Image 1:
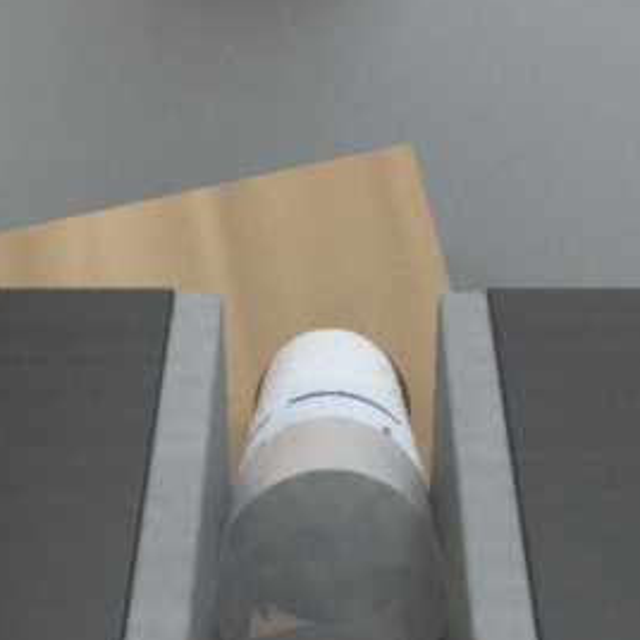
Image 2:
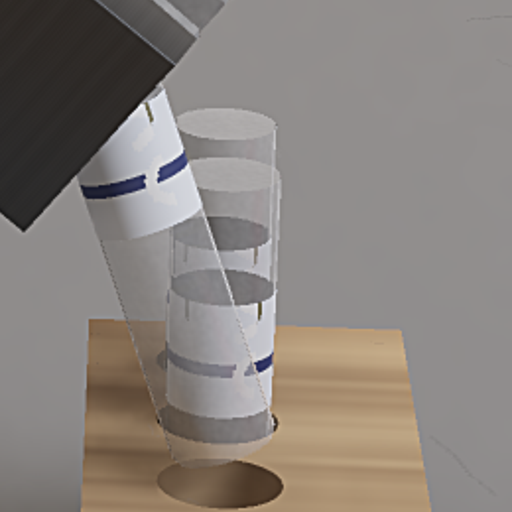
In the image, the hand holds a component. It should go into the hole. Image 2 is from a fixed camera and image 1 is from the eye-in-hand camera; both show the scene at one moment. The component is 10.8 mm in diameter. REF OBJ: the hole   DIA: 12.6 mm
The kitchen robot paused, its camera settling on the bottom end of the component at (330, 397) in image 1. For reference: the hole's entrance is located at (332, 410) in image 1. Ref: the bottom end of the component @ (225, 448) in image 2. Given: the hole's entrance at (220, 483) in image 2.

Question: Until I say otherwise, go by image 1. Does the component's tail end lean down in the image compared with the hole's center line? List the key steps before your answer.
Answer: Bottom at (330, 397)
30 mm back along its center line: (330, 488)
If it were straight, that would be at (335, 302)
The difference has a component of 179.8 px down in the image
At about 17.19 px/mm, that's 179.8 / 17.19 = 10.5 mm
Its tail end leans asin(10.5 / 30) = 20° that way, so its bottom points up in the image
Answer: Yes
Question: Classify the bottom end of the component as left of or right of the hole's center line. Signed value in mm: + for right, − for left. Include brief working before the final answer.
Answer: Bottom at (330, 397), hole at (332, 410)
Gap along the axis ≈ 3.8 mm
Pushed straight in, it lands at (330, 406)
Its miss has a component of 2.0 px left
Scale that way ≈ 12.49 px/mm
Offset = 2.0 / 12.49 = 0.2 mm
Answer: -0.2
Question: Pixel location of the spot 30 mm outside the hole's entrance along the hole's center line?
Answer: (337, 323)
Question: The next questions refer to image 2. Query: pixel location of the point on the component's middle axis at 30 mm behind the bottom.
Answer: (132, 171)
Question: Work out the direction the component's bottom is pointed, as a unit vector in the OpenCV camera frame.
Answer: [0.33, 0.93, 0.17]
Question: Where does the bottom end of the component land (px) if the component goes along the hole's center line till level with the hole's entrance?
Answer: (223, 483)
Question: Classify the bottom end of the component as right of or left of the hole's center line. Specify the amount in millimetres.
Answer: Right, 0.4 mm
